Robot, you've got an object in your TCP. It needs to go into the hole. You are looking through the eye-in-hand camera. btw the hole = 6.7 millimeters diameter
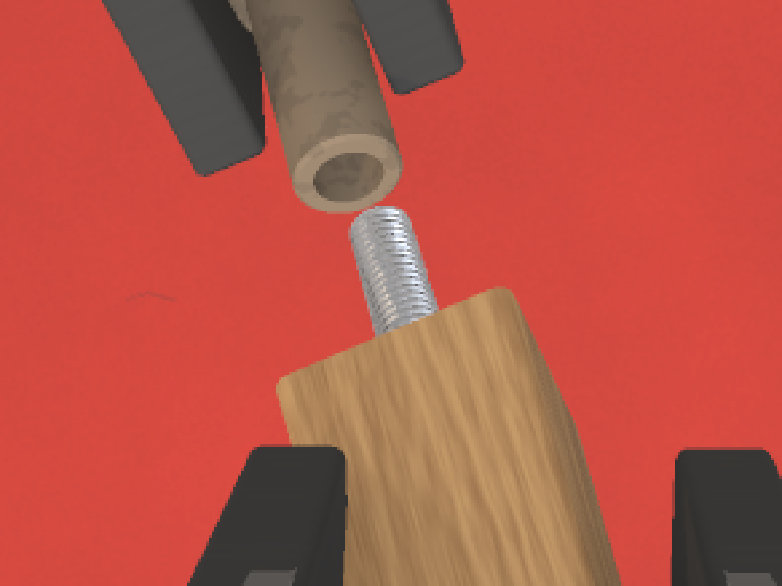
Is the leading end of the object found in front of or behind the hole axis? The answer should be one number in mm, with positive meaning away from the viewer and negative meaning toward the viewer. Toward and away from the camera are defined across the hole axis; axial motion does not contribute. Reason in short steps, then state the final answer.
Tip at (380, 229), hole at (348, 177)
Gap along the axis ≈ 6.8 mm
Pushed straight in, it lands at (364, 174)
Its miss has a component of 1.3 px away from the viewer
Scale that way ≈ 7.29 px/mm
Offset = 1.3 / 7.29 = 0.2 mm
=> 0.2
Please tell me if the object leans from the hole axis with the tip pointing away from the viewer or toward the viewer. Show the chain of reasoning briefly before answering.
Tip at (380, 229)
30 mm back along its center line: (448, 465)
If it were straight, that would be at (457, 499)
The difference has a component of 31.2 px toward the viewer
At about 6.38 px/mm, that's 31.2 / 6.38 = 4.9 mm
Its rear end leans asin(4.9 / 30) = 9° that way, so its tip points away from the viewer
=> Away
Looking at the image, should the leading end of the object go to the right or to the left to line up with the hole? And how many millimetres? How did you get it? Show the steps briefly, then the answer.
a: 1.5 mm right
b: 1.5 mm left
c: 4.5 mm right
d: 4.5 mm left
Tip at (380, 229), hole at (348, 177)
Gap along the axis ≈ 6.8 mm
Pushed straight in, it lands at (364, 174)
Its miss has a component of 15.7 px to the right
Scale that way ≈ 10.74 px/mm
Offset = 15.7 / 10.74 = 1.5 mm
=> b
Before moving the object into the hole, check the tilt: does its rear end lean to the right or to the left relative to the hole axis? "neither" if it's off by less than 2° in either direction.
neither
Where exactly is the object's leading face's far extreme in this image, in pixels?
(386, 252)
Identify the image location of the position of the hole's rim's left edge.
(314, 187)
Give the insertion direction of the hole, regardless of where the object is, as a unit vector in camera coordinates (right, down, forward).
[-0.25, -0.84, 0.48]
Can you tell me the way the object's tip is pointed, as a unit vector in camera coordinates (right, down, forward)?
[-0.23, -0.75, 0.61]
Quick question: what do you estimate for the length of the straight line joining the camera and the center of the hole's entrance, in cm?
17.7 cm
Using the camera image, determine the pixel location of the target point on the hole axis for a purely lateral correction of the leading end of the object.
(364, 232)
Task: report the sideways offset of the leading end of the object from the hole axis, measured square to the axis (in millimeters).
1.5
